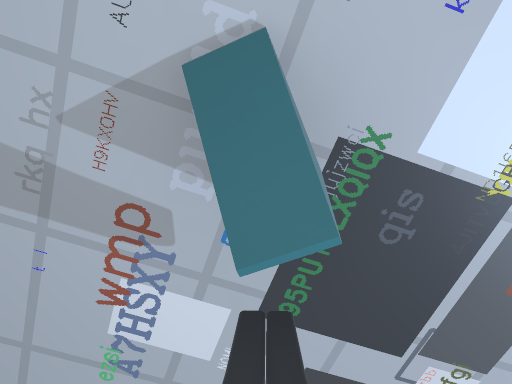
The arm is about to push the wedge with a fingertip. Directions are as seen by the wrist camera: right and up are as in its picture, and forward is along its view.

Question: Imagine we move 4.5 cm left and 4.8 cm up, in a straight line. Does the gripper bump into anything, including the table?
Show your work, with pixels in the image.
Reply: Path of the gripper's tip: [265, 329] to [102, 156]
Height above the table: 2.8 cm to 0.9 cm
Nothing is in the way.
Answer: No
